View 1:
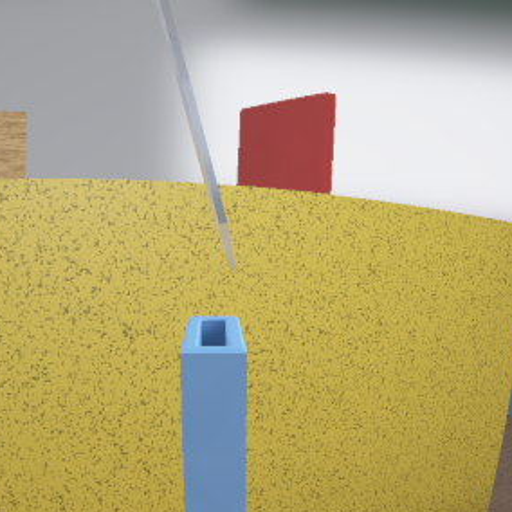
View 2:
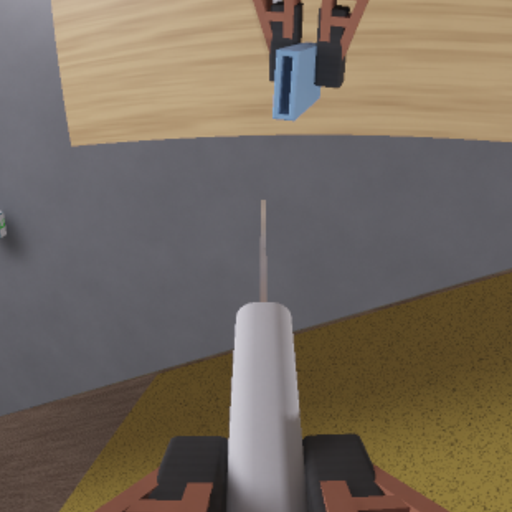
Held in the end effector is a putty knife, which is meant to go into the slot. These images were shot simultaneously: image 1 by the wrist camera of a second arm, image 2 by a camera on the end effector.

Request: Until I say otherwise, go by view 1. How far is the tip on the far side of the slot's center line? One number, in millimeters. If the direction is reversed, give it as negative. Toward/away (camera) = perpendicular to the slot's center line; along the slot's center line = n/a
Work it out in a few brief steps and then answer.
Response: View 1: tip at [232, 268], slot at [213, 330]
View 2: tip at [263, 214], slot at [285, 85]
Let g be the gap along the axis, d the offset away from view 1's camera, and s the offset to the right in view 1
s ≈ 2.6 mm
In view 1 it looks 10.6 mm out along the axis: 0.98 g + 0.18 d = 10.6
In view 2 it looks 29.7 mm across the axis (down is positive): 0.81 d - 0.59 s = 29.7
Solving: g = 3.7 mm, d = 38.6 mm
Final answer: 38.6
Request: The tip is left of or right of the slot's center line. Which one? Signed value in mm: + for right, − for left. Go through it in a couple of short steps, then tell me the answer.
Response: Tip at [232, 268], slot at [213, 330]
Gap along the axis ≈ 3.8 mm
Pushed straight in, it lands at [232, 290]
Its miss has a component of 18.3 px right
Scale that way ≈ 7.05 px/mm
Offset = 18.3 / 7.05 = 2.6 mm
Final answer: 2.6
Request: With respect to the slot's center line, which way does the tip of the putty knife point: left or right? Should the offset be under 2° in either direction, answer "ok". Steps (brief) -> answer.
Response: Tip at [232, 268]
30 mm back along its center line: [188, 102]
If it were straight, that would be at [232, 96]
The difference has a component of 44.1 px left
At about 5.96 px/mm, that's 44.1 / 5.96 = 7.4 mm
Its back end leans asin(7.4 / 30) = 14° that way, so its tip points right
Final answer: right
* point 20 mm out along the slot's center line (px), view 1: [212, 150]
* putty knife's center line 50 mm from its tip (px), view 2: [263, 299]
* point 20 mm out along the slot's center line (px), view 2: [268, 95]
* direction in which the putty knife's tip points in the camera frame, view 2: [-0.06, -0.55, 0.84]
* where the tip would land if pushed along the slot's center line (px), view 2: [266, 210]
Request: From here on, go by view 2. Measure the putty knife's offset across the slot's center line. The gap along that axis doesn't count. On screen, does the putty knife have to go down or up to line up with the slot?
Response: Up
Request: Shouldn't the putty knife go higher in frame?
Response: Yes
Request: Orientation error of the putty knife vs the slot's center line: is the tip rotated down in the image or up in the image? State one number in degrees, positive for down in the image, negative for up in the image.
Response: -2
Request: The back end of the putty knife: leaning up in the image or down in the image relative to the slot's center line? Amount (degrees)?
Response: down, 2°
